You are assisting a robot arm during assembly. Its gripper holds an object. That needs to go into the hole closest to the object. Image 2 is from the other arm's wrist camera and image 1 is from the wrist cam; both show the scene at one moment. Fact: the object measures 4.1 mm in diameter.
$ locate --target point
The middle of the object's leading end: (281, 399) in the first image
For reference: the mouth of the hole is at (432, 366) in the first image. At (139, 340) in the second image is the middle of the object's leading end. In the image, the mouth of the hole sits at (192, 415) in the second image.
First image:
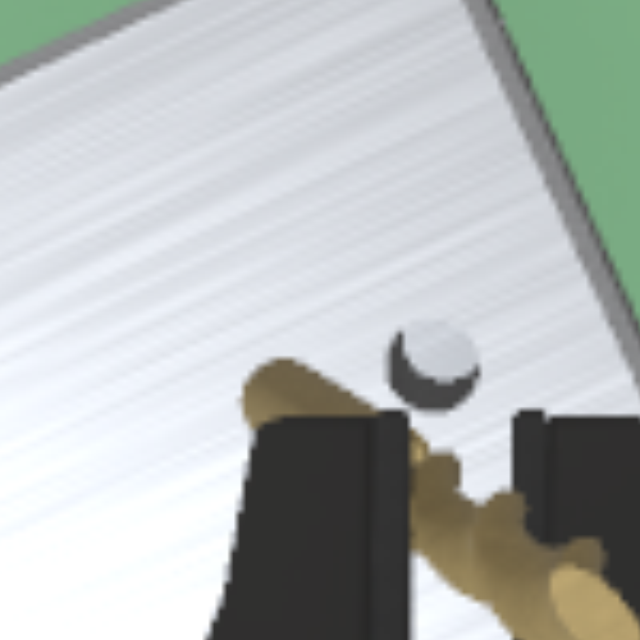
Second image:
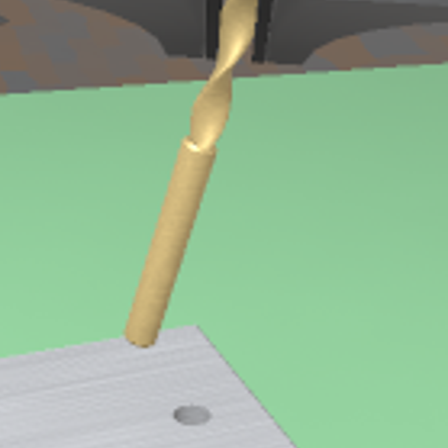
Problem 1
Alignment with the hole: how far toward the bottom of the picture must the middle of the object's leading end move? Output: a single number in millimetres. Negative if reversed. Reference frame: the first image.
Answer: 0

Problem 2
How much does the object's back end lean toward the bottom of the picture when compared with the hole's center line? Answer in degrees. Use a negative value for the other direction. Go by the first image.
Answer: -0.3

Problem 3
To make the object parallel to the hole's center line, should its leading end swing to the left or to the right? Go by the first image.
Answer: Right

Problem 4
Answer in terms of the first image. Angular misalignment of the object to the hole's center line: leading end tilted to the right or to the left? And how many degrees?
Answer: 15.2 degrees left
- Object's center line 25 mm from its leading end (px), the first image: (386, 472)
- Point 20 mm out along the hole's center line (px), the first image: (411, 417)
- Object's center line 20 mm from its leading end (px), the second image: (186, 188)
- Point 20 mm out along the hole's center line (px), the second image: (197, 268)
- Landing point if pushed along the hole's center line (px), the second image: (138, 414)
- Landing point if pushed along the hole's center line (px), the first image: (301, 374)
